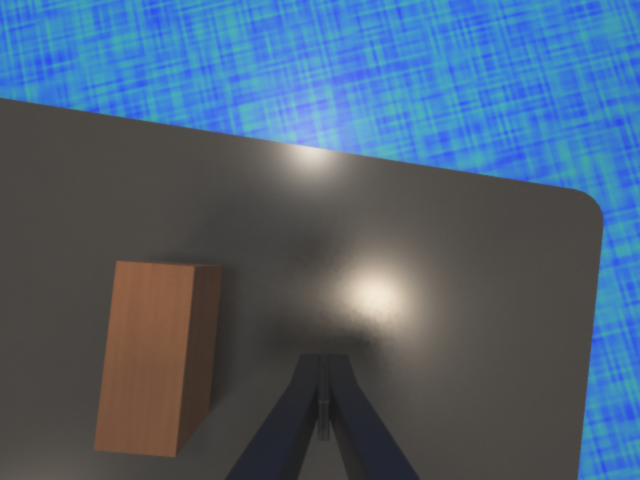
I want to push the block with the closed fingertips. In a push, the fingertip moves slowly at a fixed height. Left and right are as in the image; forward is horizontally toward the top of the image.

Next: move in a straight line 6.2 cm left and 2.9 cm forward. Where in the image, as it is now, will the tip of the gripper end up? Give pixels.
(180, 299)

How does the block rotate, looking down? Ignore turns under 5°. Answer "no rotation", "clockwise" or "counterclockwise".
counterclockwise

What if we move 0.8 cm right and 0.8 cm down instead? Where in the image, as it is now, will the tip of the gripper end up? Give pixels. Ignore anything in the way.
(341, 363)
